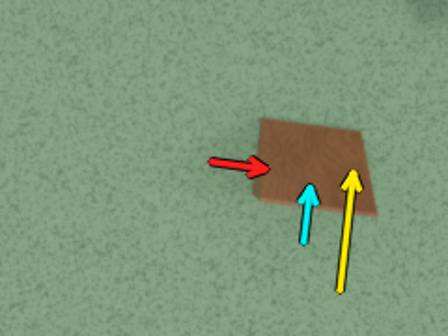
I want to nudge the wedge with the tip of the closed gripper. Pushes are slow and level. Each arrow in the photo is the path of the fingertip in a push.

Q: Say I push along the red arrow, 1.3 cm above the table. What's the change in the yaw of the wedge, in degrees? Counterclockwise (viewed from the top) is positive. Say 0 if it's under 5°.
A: 0
